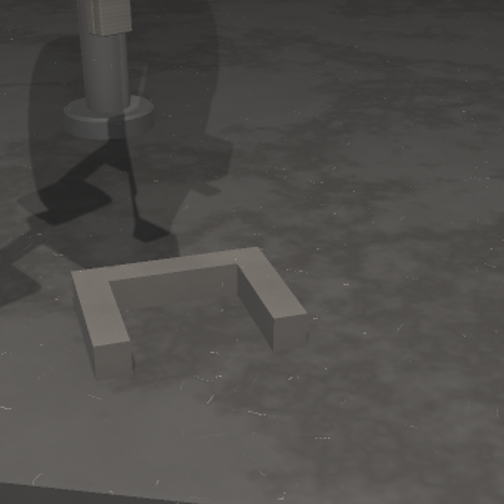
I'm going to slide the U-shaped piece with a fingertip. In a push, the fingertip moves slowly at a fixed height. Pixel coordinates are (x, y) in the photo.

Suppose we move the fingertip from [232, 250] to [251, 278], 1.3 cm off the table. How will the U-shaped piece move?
It slides, and turns clockwise by about 20° (seen from above).
